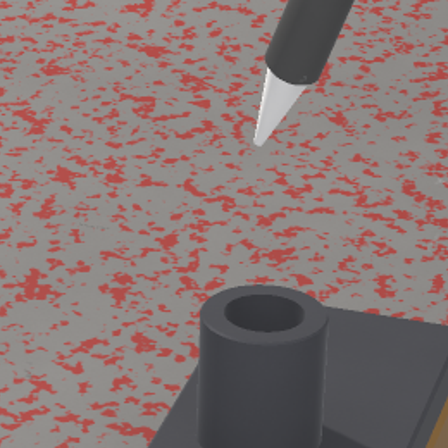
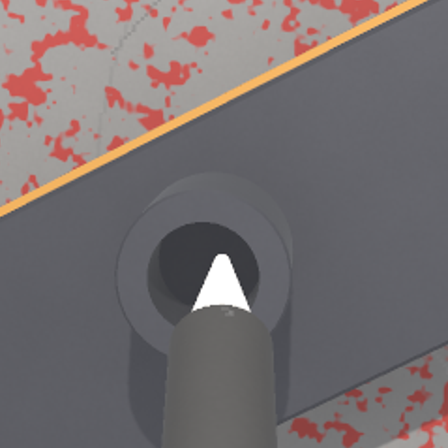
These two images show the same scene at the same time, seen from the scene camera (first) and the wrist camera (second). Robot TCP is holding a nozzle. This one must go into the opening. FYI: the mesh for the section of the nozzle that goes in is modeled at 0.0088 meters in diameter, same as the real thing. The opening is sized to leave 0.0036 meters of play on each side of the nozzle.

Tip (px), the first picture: (258, 143)
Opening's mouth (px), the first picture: (264, 313)
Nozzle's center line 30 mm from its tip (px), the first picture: (312, 20)
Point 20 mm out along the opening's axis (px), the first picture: (269, 220)
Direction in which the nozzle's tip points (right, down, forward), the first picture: [-0.34, 0.68, 0.66]
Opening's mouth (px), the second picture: (203, 278)
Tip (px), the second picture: (222, 260)
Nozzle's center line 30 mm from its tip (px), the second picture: (220, 408)
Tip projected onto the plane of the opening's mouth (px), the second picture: (233, 226)
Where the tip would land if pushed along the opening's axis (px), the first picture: (251, 293)
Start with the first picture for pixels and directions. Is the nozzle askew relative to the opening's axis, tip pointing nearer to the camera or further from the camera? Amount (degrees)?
Further, 12.2 deg
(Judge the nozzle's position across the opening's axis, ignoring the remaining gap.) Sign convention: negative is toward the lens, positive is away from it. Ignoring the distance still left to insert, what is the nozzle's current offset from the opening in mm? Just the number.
8.1
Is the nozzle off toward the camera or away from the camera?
away from the camera
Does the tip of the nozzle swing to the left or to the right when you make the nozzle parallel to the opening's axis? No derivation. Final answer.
Right
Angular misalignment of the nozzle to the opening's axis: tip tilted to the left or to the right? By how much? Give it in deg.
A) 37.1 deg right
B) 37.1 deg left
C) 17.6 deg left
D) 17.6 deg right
C
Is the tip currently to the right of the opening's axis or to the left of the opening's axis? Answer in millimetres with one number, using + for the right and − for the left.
-2.8
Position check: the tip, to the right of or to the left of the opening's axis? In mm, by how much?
Left, 2.8 mm
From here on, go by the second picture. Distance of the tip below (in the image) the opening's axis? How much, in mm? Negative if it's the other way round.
-7.3
